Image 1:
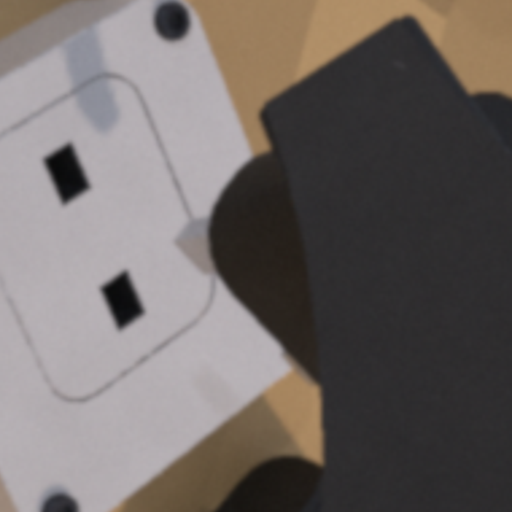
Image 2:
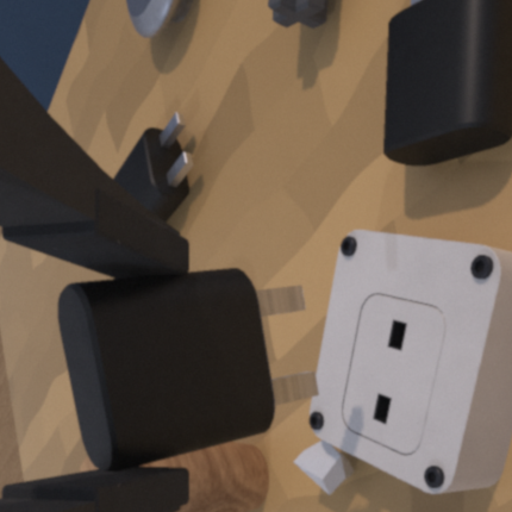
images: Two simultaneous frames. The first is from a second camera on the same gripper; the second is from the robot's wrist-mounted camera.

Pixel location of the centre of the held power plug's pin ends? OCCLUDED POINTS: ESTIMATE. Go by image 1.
[248, 304]

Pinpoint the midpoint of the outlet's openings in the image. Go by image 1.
[95, 238]

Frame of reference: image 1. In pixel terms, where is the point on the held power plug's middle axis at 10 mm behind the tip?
[290, 299]

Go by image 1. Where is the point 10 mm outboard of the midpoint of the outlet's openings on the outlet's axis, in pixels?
[133, 243]

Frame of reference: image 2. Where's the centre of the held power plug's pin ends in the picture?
[307, 340]

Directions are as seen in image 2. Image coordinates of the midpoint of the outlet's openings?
[389, 372]

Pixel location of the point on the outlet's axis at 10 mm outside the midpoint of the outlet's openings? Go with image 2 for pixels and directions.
[364, 371]

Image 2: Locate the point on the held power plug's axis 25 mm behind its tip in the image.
[222, 356]

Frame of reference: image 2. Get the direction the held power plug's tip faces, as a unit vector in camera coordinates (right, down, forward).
[0.79, -0.20, 0.58]

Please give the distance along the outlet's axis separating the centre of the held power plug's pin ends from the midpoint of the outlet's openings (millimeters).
32.6

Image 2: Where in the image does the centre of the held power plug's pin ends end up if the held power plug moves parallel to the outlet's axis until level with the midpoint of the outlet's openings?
[395, 347]

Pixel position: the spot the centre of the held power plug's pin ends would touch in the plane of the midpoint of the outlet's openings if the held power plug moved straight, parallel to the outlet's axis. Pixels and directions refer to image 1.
[112, 280]

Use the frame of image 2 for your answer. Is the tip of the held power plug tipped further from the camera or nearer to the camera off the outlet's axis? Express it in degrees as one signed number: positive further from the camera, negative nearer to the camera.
-2

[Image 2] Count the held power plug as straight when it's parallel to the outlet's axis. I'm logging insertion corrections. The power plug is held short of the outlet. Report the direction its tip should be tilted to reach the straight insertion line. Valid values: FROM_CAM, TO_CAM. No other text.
FROM_CAM

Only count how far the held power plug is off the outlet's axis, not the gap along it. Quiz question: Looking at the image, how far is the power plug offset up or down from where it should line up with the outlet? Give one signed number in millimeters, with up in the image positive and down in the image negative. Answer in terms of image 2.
+7.2 mm

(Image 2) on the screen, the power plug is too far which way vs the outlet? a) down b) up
b

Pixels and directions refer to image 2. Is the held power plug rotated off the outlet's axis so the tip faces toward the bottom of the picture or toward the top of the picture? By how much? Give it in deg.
12° up

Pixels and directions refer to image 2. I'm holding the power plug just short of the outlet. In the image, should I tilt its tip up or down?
Down

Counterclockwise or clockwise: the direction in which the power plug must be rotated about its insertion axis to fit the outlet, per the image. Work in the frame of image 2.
clockwise

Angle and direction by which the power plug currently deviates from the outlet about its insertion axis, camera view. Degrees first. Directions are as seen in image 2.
16° counterclockwise

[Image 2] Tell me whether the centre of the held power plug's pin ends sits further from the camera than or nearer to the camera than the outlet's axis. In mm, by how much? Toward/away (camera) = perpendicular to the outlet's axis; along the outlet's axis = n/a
1.6 mm nearer

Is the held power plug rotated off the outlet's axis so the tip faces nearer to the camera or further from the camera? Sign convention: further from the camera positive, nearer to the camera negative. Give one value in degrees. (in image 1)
7

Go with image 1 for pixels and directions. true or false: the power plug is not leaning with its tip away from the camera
false
